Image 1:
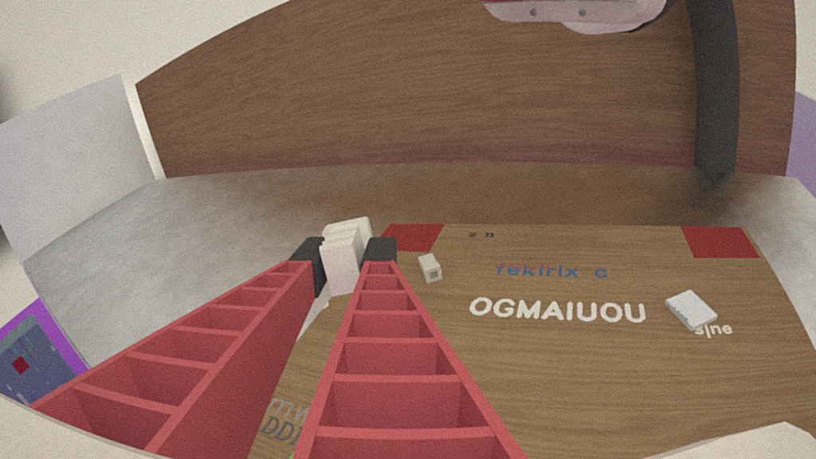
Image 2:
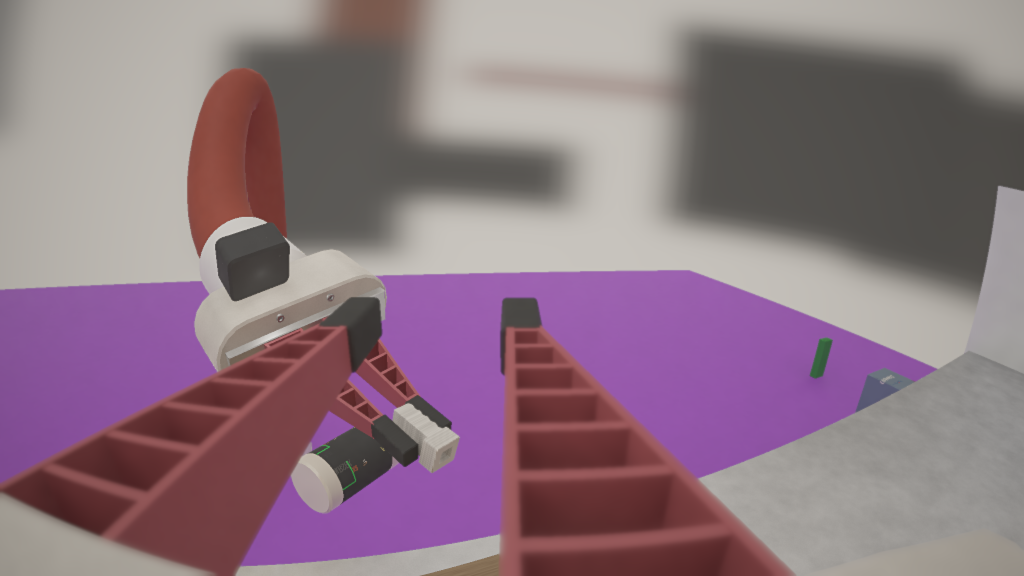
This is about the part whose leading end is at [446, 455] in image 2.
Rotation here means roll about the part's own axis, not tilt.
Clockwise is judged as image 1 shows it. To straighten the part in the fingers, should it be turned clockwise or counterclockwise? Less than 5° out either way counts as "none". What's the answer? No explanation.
clockwise
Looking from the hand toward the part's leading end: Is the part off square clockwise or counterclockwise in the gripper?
counterclockwise
